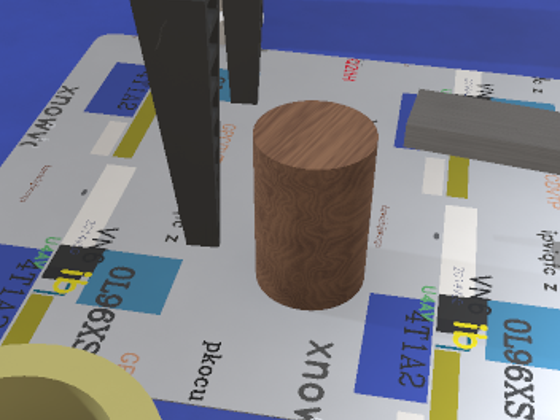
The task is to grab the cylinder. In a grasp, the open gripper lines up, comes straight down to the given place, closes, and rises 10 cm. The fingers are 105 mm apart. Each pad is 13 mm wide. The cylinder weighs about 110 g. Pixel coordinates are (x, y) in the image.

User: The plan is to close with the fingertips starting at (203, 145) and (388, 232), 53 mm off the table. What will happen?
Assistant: It's held firmly, and lifts cleanly.
